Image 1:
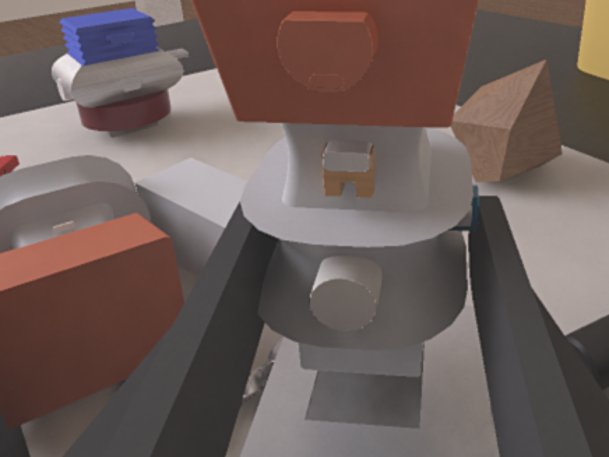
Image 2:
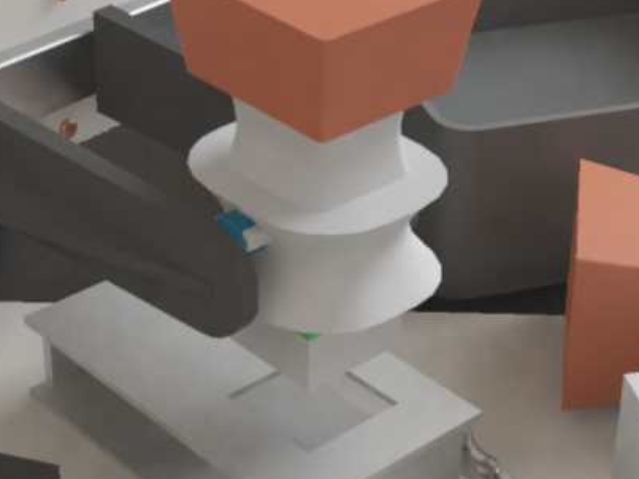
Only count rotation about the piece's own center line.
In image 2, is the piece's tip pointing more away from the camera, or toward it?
away
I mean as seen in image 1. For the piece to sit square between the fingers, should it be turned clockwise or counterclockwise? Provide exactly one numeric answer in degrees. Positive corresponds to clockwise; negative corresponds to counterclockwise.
-5
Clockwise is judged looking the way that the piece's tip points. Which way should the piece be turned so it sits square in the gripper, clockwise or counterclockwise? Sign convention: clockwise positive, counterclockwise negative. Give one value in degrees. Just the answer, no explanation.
-5
